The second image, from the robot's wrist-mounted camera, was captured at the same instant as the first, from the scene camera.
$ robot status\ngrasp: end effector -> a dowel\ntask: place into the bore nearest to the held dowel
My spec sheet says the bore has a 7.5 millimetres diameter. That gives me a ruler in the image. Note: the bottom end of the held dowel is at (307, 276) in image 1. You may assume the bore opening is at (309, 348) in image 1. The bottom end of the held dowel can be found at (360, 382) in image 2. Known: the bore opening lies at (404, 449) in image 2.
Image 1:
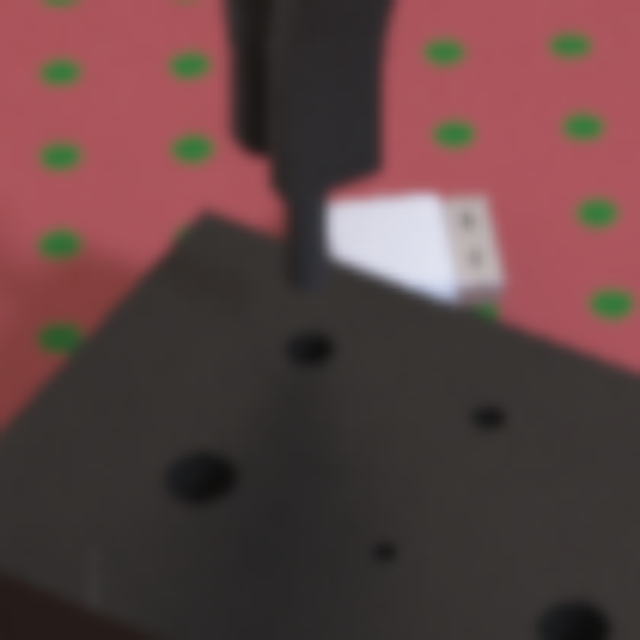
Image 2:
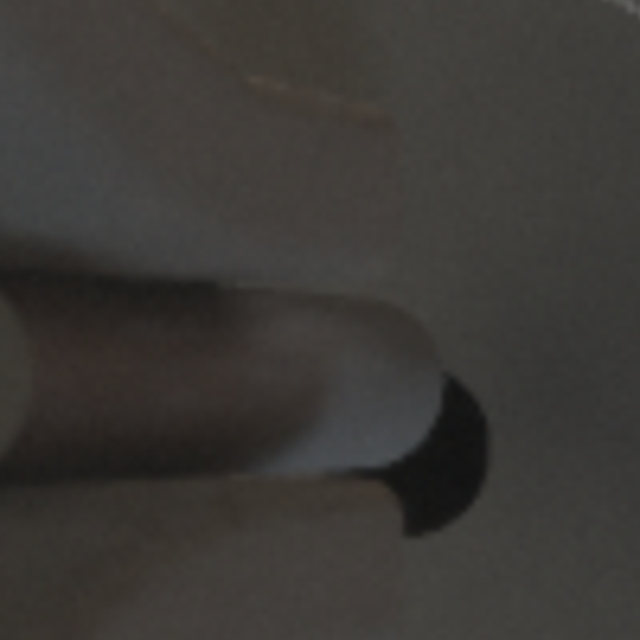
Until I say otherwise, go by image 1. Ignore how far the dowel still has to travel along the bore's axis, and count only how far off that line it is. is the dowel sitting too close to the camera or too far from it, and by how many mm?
too far from the camera, 3.0 mm
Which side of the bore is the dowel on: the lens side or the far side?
the far side
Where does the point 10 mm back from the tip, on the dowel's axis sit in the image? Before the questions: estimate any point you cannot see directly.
(307, 224)
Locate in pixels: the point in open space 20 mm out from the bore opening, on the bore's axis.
(307, 245)
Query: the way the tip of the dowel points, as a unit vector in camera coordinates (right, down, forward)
[-0.04, 0.85, 0.52]
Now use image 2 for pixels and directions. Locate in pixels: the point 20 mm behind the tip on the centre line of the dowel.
(207, 380)
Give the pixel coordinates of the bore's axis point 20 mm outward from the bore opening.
(267, 454)
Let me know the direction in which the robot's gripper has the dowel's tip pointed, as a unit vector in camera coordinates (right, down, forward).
[0.19, 0.00, 0.98]
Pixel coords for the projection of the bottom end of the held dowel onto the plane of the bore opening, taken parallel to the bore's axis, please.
(433, 383)
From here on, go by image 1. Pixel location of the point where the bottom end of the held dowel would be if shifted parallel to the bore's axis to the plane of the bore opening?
(308, 334)
